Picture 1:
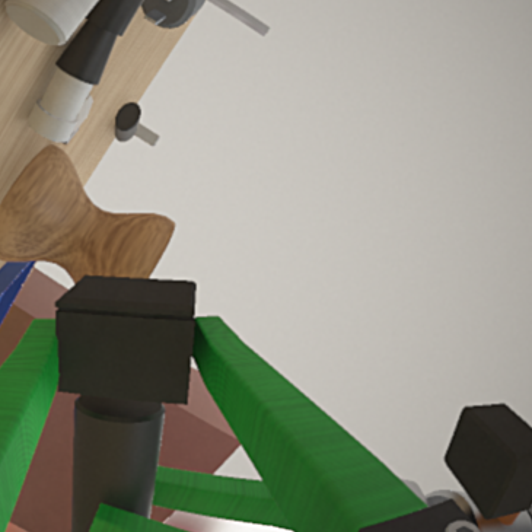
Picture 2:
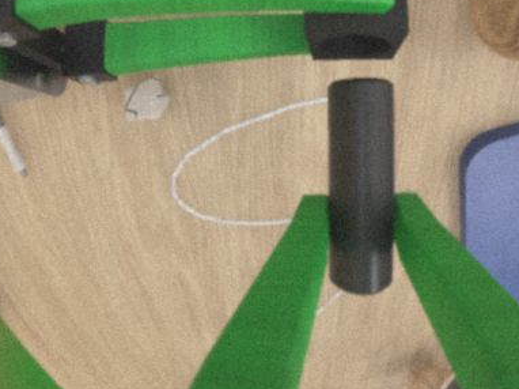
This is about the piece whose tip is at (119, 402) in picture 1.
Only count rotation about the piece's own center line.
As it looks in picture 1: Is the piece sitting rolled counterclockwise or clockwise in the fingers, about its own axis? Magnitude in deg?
5° counterclockwise
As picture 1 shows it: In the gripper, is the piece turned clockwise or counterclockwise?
counterclockwise
